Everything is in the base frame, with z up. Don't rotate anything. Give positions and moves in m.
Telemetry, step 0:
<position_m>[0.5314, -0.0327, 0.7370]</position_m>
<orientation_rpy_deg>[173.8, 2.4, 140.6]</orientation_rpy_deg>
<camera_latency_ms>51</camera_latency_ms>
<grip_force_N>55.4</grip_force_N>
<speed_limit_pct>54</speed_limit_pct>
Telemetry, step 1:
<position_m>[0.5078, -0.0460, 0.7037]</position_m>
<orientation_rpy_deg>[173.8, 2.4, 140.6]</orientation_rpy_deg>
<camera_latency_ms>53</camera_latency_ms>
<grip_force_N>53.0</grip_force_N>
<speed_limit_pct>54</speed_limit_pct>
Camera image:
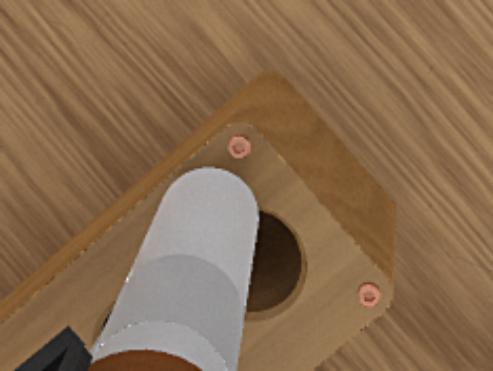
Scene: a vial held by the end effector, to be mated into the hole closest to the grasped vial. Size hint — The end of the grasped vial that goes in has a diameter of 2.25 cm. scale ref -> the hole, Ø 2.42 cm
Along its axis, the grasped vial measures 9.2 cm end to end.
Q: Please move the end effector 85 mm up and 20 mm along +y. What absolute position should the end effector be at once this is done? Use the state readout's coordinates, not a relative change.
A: [0.5078, -0.0260, 0.7887]
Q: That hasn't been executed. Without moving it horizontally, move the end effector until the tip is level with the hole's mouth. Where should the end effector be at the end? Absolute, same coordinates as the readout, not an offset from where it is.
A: [0.5078, -0.0460, 0.7014]
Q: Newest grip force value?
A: 53.0 N
